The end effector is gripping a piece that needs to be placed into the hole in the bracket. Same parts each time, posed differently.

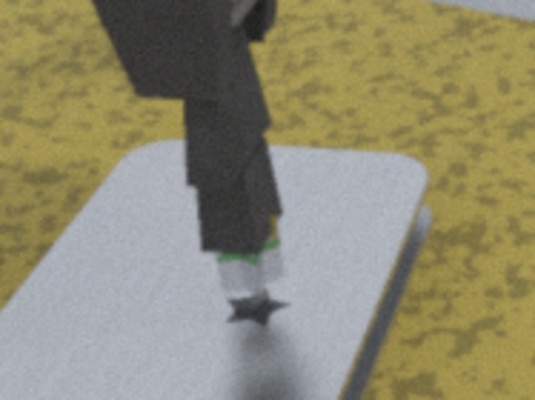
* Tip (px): (250, 280)

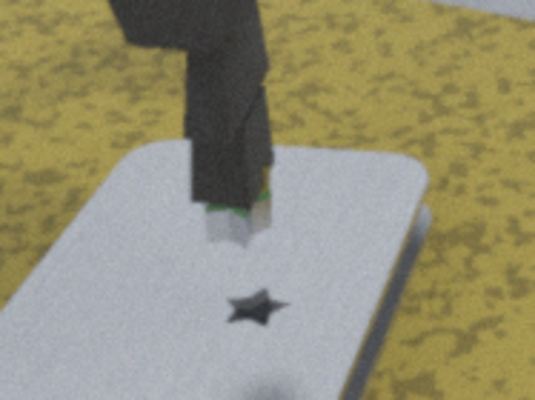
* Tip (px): (236, 229)

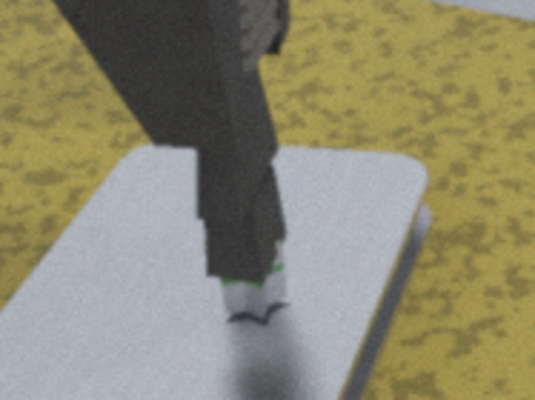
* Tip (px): (253, 299)

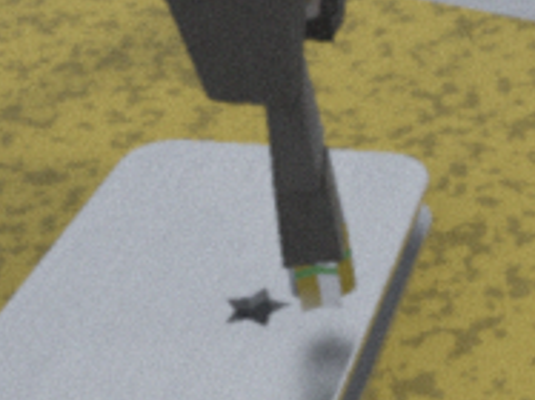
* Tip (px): (324, 297)

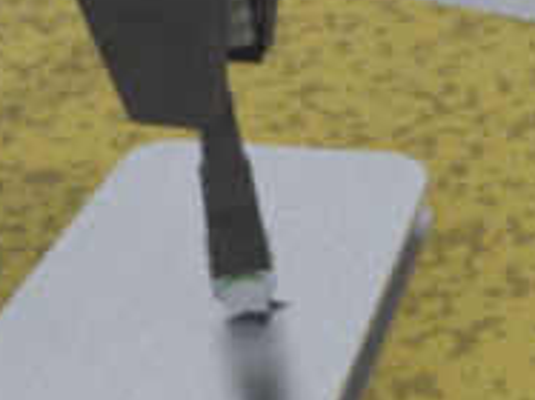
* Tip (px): (246, 300)

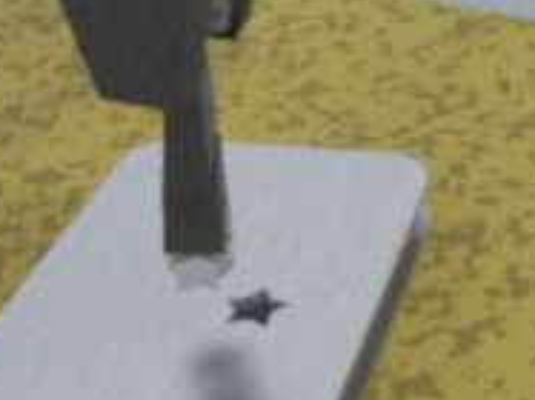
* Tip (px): (200, 275)

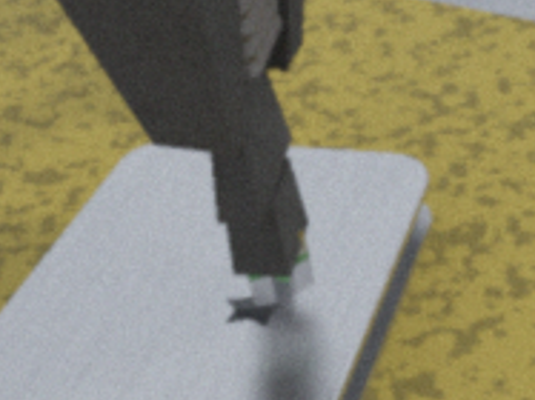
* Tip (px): (281, 289)

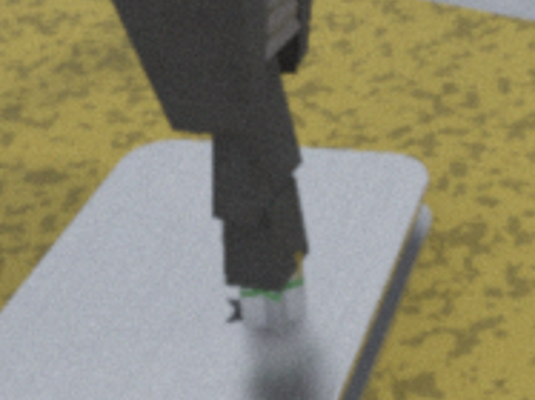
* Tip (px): (273, 317)
